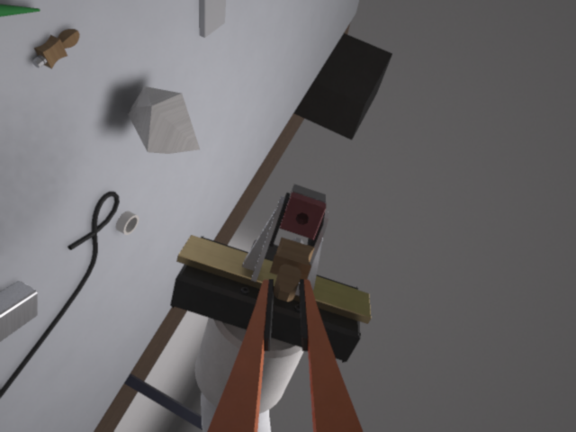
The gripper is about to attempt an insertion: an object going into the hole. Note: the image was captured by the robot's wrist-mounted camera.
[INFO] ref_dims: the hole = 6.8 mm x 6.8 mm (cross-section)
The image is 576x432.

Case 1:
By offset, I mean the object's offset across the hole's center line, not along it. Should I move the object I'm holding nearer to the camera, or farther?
I should move it nearer.

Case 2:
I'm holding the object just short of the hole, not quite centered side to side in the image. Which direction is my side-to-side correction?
Rightward.

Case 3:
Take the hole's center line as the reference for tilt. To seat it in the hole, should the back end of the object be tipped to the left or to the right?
right
